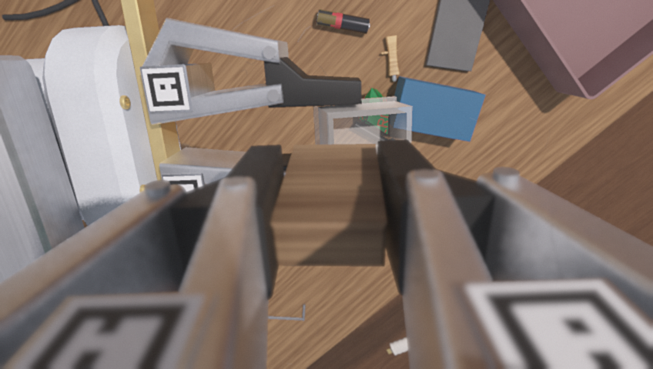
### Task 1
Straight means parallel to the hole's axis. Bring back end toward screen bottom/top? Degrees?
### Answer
Toward screen top, 12°
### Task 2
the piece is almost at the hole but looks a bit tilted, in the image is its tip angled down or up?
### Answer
its tip is angled up.
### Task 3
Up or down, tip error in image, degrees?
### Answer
Up 12°
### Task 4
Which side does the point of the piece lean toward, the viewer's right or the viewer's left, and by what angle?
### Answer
The viewer's right, 14°
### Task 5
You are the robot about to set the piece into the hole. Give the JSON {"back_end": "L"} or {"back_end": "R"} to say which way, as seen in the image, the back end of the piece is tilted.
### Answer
{"back_end": "L"}
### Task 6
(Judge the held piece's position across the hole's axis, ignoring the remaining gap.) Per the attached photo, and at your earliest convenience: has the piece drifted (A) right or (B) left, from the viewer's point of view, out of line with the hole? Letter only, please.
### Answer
B
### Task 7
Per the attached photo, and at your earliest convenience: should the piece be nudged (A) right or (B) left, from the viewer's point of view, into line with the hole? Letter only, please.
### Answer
A
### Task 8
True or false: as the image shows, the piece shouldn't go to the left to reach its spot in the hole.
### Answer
True
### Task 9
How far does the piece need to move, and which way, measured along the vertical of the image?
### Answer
2.8 mm toward the top
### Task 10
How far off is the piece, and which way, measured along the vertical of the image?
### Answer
2.8 mm toward the bottom
